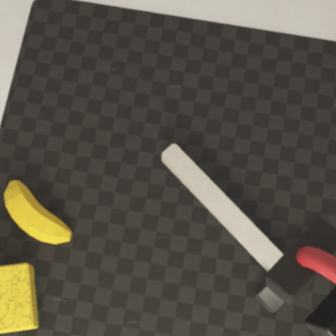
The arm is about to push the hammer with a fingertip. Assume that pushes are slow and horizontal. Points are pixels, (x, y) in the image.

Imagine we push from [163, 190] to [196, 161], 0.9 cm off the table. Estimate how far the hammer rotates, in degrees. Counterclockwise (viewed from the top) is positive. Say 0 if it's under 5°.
-14
